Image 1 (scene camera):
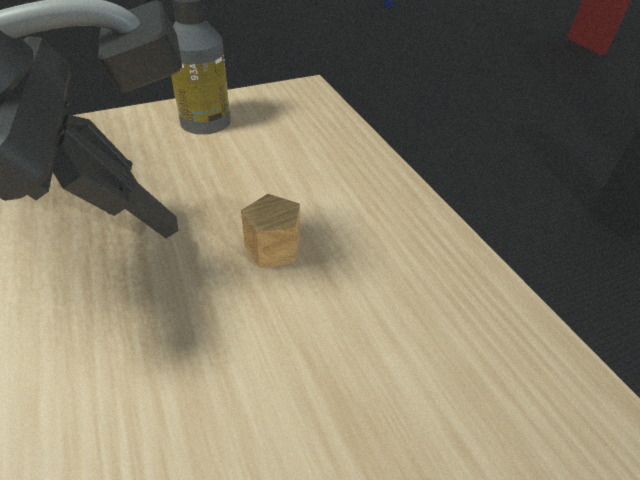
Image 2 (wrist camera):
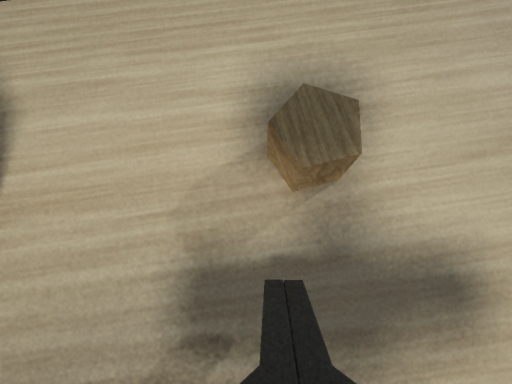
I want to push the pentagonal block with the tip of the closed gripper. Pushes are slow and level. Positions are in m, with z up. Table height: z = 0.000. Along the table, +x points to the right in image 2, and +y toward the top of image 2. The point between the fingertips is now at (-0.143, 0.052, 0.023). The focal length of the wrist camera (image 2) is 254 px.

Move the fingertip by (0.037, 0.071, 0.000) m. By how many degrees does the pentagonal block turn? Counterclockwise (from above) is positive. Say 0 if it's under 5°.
32
